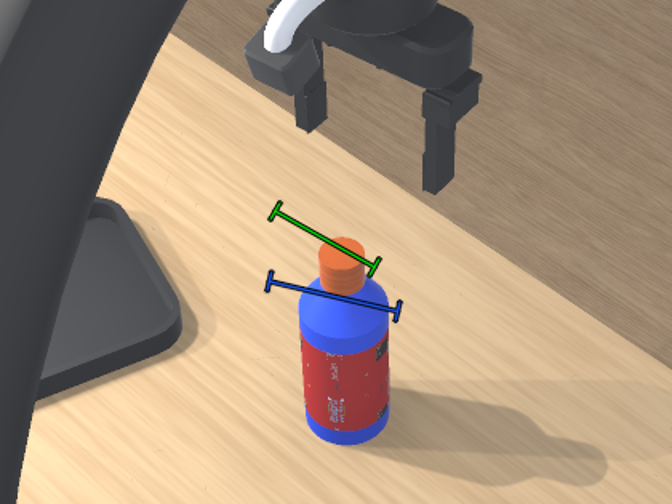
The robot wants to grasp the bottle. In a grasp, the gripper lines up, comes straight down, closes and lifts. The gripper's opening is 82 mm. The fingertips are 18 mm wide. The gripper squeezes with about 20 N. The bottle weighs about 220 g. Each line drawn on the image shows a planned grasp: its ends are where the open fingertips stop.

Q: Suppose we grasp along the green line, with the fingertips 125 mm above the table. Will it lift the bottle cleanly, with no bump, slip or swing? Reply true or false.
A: false
